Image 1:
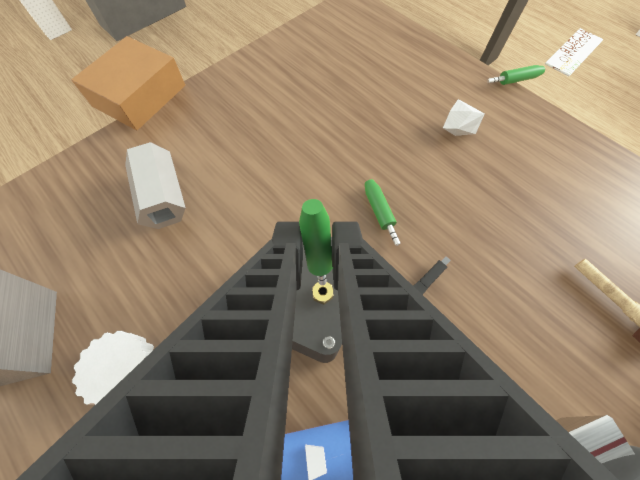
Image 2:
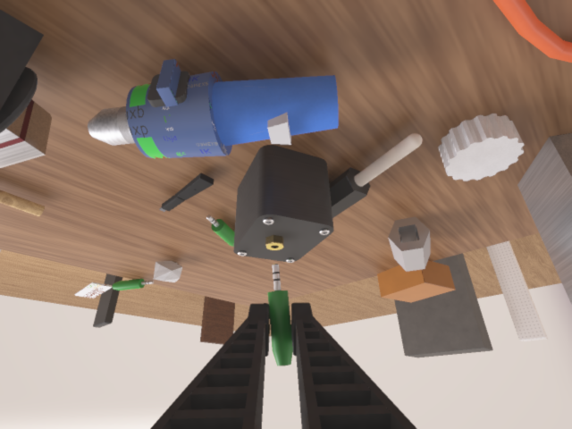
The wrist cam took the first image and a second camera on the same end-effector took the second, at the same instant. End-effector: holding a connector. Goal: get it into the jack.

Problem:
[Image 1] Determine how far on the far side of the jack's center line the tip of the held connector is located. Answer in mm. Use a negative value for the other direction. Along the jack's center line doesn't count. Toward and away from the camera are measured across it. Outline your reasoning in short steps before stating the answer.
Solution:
Image 1: leading end at (322, 282), jack at (322, 291)
Image 2: leading end at (275, 264), jack at (274, 246)
Let g be the gap along the axis, d the offset away from image 1's camera, and s the offset to the right in image 1
s ≈ -0.3 mm
In image 1 it looks 3.6 mm out along the axis: 0.27 g + 0.96 d = 3.6
In image 2 it looks 9.0 mm out along the axis: 0.91 g + 0.41 d - 0.02 s = 9.0
Solving: g = 9.4 mm, d = 1.1 mm
Answer: 1.1
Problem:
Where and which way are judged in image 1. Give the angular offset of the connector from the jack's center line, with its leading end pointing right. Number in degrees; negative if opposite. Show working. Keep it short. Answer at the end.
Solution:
Leading end at (322, 282)
30 mm back along its center line: (317, 240)
If it were straight, that would be at (323, 257)
The difference has a component of 7.6 px left
At about 2.79 px/mm, that's 7.6 / 2.79 = 2.7 mm
Its tail end leans asin(2.7 / 30) = 5° that way, so its leading end points right
Answer: 5
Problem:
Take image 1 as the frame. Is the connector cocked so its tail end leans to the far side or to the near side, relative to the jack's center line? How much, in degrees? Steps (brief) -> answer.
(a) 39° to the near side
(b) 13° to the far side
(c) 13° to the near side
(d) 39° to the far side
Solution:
Leading end at (322, 282)
30 mm back along its center line: (317, 240)
If it were straight, that would be at (323, 257)
The difference has a component of 17.0 px to the far side
At about 2.58 px/mm, that's 17.0 / 2.58 = 6.6 mm
Its tail end leans asin(6.6 / 30) = 13° that way, so its leading end points to the near side
Answer: b
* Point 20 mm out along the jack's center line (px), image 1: (323, 277)
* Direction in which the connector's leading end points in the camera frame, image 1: [0.08, 0.63, 0.78]
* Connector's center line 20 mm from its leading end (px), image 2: (278, 303)
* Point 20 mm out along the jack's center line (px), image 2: (274, 283)
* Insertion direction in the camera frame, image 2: [-0.02, -0.87, 0.49]
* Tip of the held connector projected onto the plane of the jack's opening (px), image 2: (275, 247)
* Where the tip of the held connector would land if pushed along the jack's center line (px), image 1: (322, 288)
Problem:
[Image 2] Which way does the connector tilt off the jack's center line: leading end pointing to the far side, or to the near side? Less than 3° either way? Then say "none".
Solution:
Near side
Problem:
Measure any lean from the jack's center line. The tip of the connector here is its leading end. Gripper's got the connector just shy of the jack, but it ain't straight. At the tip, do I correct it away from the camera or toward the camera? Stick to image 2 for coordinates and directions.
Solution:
Away
